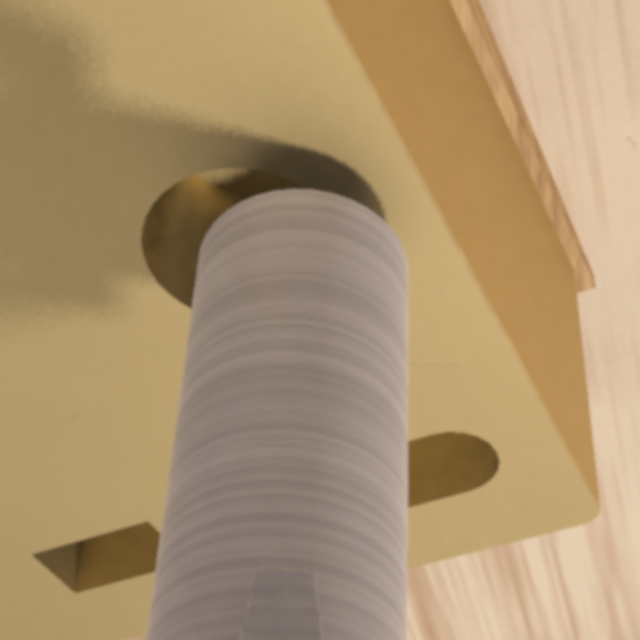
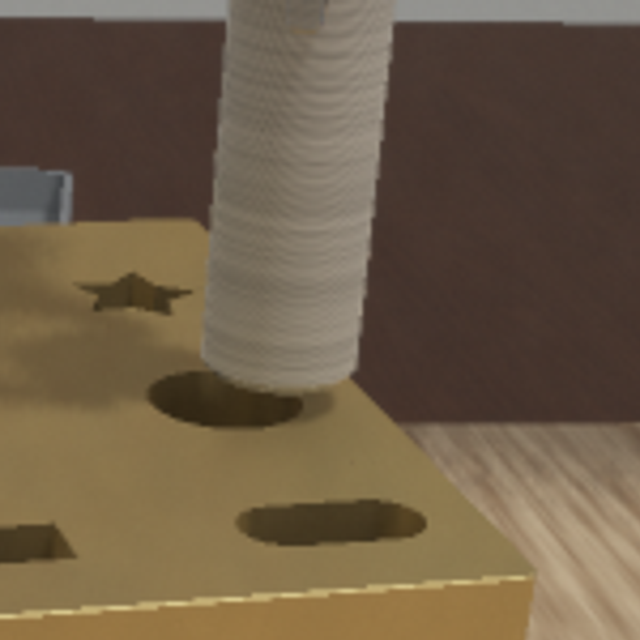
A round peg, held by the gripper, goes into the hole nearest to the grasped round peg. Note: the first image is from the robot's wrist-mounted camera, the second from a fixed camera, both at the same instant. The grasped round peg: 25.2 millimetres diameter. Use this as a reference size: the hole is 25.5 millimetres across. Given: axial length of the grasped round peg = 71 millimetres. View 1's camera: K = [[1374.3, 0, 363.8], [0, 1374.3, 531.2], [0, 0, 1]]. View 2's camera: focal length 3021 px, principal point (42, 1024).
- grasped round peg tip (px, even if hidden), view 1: (304, 261)
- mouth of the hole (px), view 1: (243, 250)
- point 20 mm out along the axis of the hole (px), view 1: (232, 368)
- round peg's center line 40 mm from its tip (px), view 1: (285, 525)
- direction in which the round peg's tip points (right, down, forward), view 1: [0.02, -0.80, 0.60]
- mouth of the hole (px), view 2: (224, 399)
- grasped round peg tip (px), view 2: (277, 370)
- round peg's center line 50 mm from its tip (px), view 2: (306, 57)
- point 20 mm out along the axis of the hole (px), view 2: (235, 280)
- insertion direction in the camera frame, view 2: [-0.05, 0.84, 0.55]
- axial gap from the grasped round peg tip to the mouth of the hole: 0.5 cm
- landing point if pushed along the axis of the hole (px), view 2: (274, 398)
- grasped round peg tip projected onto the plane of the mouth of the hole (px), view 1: (306, 234)
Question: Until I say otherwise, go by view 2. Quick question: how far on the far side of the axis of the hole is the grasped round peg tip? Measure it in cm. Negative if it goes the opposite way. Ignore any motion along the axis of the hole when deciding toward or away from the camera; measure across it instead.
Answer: 0.2
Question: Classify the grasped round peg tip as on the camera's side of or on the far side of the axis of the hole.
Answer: far side
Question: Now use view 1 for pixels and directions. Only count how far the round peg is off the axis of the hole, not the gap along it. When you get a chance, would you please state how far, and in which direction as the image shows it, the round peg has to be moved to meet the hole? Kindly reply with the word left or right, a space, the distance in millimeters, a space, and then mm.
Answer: left 8 mm
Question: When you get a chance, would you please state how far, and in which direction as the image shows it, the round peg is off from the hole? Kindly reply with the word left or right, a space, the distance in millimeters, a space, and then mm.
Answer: right 8 mm
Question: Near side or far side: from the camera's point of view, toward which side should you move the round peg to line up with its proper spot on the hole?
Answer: Far side
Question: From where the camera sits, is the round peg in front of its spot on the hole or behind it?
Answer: in front
